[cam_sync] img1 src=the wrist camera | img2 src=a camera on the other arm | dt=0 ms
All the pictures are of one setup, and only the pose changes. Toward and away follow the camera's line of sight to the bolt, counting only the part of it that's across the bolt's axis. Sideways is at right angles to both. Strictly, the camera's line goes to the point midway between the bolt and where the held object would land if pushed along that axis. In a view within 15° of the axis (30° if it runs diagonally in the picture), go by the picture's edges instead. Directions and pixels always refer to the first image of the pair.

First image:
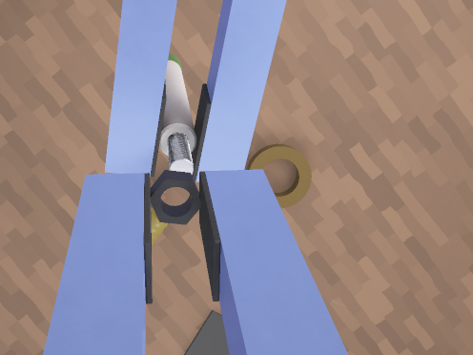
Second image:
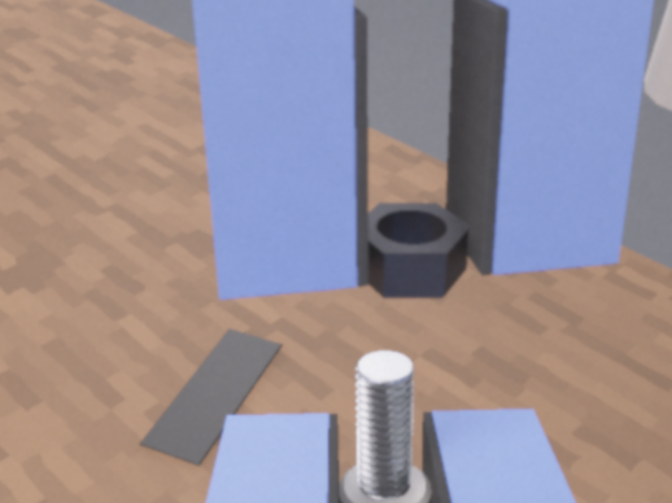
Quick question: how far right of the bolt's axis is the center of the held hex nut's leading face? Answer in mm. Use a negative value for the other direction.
-2.1
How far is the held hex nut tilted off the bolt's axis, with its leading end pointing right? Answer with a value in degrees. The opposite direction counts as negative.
-0.7
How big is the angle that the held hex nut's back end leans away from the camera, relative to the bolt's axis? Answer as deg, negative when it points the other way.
-6.4
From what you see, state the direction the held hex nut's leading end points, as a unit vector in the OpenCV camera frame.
[-0.03, -0.21, 0.98]

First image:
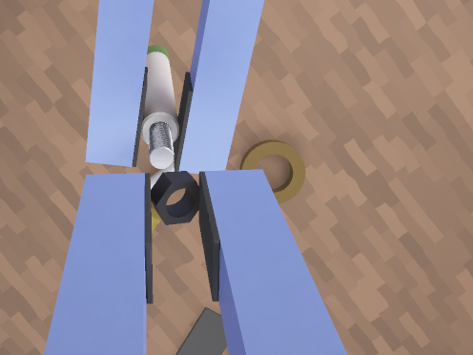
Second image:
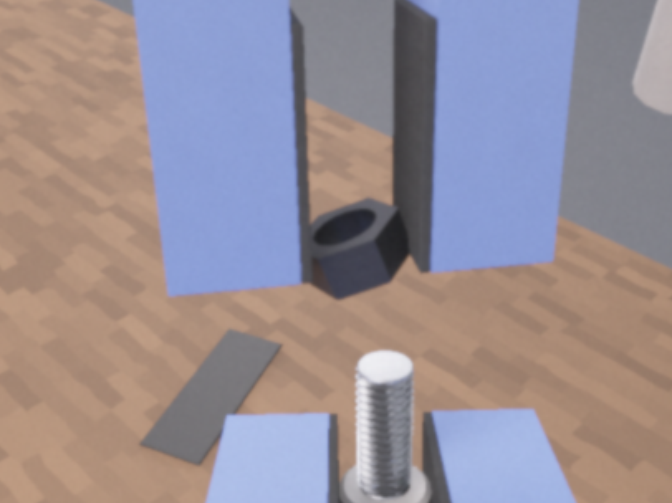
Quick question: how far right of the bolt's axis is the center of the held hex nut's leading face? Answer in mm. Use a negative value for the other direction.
+1.6
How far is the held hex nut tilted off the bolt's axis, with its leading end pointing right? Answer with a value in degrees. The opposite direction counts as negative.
-20.3
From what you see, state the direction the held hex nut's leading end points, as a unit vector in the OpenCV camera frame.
[-0.37, -0.29, 0.88]

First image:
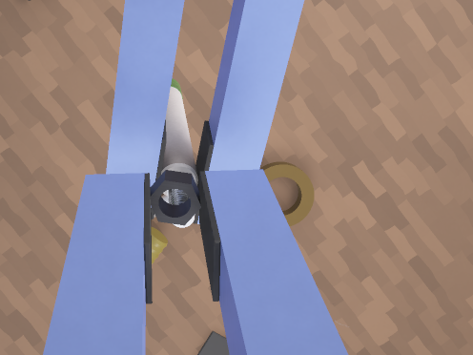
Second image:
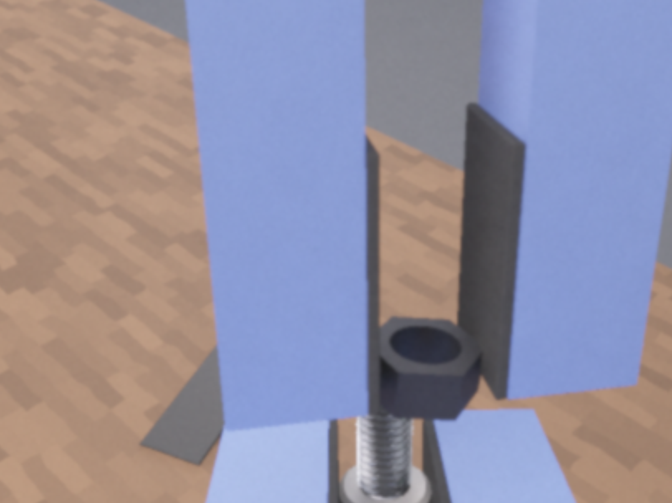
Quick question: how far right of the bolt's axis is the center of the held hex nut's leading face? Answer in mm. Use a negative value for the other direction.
-0.9
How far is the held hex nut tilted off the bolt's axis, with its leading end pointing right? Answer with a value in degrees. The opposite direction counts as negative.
+4.5
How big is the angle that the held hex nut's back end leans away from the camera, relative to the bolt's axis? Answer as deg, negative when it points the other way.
-2.3
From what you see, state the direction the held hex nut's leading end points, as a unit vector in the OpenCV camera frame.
[0.05, -0.28, 0.96]

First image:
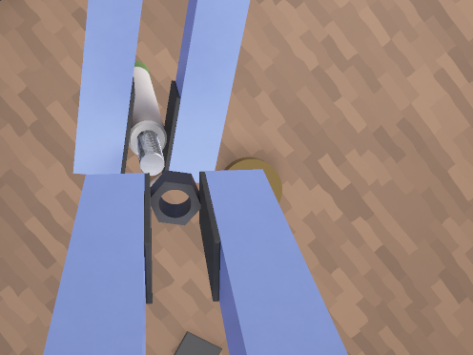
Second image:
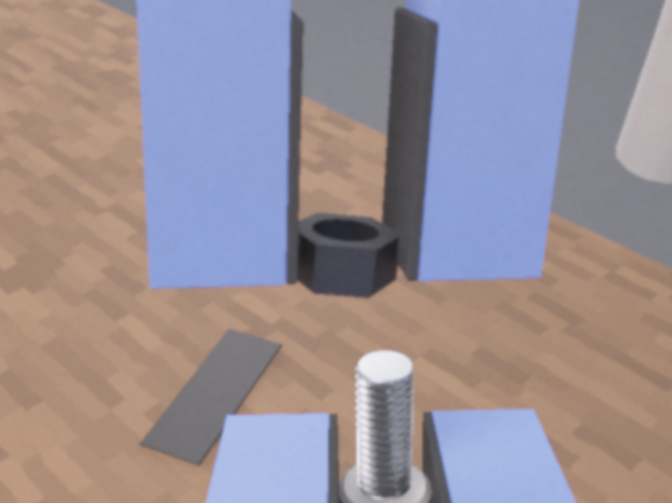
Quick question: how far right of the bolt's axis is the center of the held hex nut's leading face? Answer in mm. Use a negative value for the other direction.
+3.7
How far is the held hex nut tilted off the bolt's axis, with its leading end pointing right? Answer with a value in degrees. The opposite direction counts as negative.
+7.6
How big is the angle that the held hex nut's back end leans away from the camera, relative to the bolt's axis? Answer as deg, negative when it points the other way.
+2.0
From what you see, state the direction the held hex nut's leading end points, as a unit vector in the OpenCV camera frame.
[0.03, -0.32, 0.95]

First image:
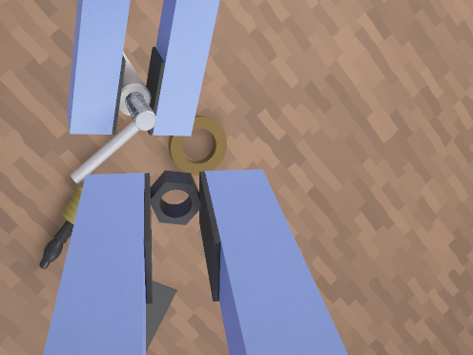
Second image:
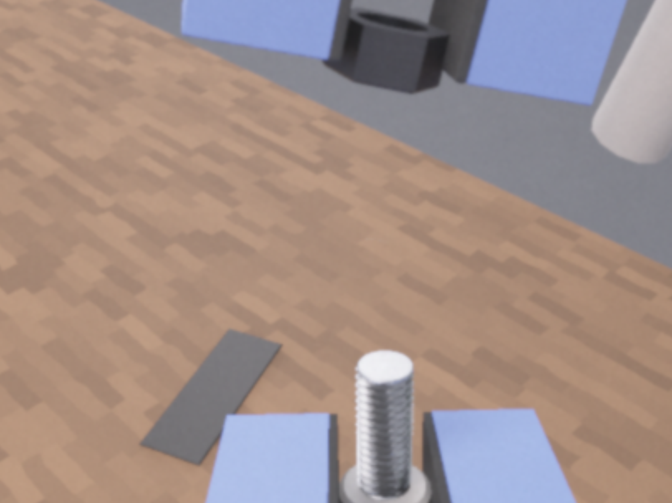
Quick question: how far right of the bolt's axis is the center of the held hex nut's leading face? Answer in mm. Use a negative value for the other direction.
-1.8
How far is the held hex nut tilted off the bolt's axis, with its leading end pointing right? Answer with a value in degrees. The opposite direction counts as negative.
+11.1
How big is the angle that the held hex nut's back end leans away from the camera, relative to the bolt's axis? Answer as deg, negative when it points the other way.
-6.2
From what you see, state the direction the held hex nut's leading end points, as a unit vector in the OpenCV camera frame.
[-0.03, -0.32, 0.95]

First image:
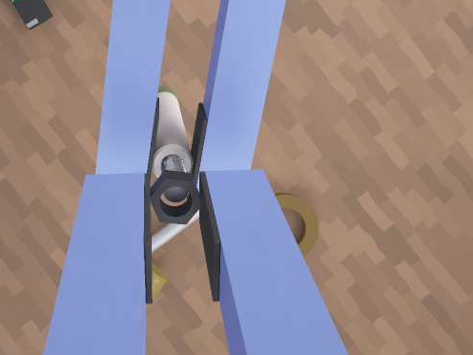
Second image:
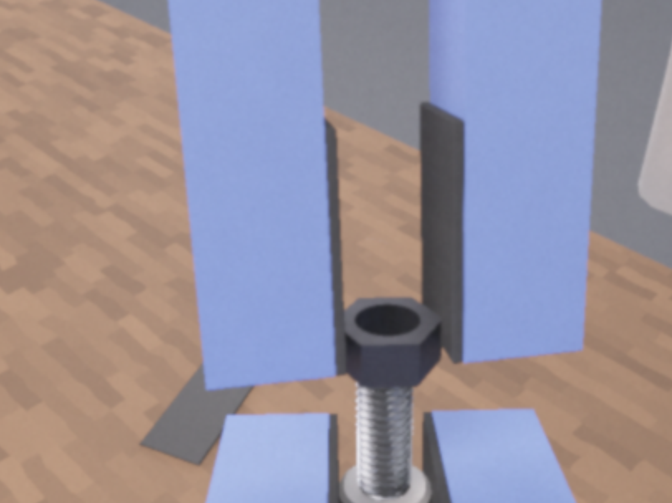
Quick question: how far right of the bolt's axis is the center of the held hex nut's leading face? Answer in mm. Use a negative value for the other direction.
-0.3
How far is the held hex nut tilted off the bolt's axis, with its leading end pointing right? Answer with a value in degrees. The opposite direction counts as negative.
0.0
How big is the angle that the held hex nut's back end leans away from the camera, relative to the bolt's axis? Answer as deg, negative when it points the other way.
0.0
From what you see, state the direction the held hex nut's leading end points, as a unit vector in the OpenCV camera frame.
[-0.03, -0.19, 0.98]
